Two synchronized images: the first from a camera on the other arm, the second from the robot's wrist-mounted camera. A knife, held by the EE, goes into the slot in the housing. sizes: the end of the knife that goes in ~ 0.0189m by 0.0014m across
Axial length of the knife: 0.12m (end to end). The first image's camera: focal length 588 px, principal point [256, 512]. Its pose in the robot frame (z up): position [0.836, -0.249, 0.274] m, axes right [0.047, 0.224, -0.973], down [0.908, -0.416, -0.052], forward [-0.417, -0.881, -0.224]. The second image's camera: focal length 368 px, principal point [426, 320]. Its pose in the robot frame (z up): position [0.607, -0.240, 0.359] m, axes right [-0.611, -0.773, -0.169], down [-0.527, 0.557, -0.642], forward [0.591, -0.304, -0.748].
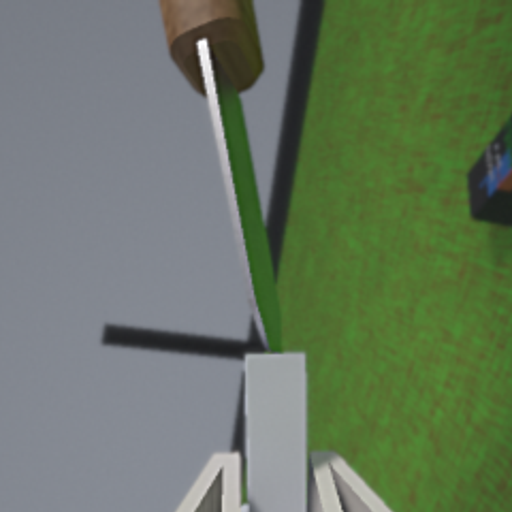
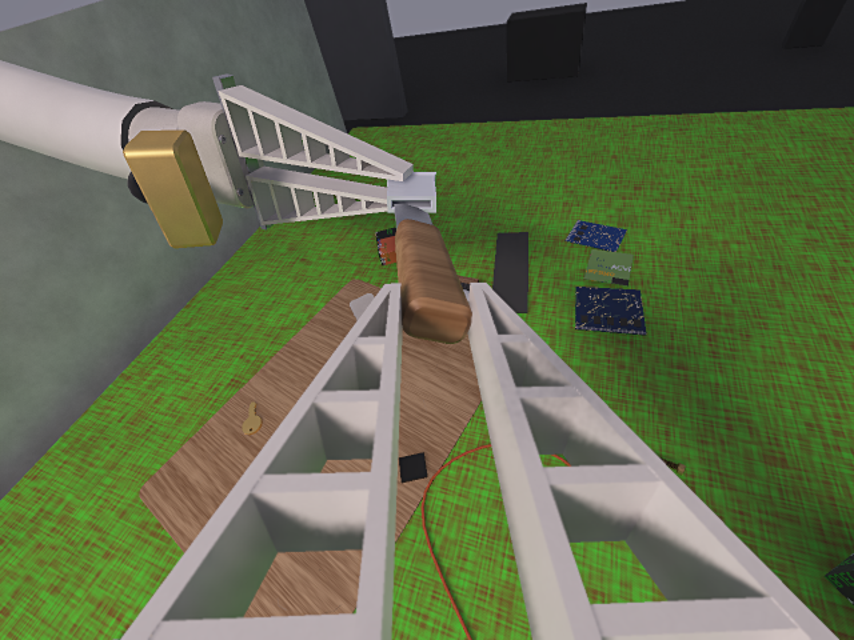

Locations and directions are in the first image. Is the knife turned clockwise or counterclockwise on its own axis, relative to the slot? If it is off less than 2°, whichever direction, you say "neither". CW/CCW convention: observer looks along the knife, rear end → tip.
Clockwise
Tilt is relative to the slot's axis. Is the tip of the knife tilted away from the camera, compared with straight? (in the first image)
No
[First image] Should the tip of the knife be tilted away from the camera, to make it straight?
Yes
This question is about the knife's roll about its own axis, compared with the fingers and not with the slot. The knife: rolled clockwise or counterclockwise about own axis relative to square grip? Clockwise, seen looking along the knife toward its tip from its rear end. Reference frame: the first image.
Clockwise
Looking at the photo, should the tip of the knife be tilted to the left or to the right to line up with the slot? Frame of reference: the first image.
To the left.
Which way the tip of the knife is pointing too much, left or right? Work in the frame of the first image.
It points too much to the right.
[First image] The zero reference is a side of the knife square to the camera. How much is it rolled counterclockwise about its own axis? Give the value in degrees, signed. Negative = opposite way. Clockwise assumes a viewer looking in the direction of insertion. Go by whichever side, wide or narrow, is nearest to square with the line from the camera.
-13
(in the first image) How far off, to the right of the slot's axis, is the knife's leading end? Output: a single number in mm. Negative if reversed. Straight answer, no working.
0.5
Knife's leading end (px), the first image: [274, 352]
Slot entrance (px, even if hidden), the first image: [271, 359]
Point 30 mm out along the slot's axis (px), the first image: [268, 179]
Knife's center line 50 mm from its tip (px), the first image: [218, 56]
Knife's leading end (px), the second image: [410, 206]
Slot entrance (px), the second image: [411, 204]
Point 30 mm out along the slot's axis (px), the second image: [411, 231]
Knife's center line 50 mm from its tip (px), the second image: [417, 237]
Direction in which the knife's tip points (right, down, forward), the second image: [-0.10, -0.53, 0.84]
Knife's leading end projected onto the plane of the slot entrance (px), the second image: [410, 205]
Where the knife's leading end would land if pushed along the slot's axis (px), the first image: [274, 358]
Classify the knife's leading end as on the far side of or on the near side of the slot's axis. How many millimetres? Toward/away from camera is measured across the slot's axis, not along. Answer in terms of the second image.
Far side, 0.5 mm
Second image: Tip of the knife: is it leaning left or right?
Left.
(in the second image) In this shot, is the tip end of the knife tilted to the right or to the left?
It's tilted to the left.
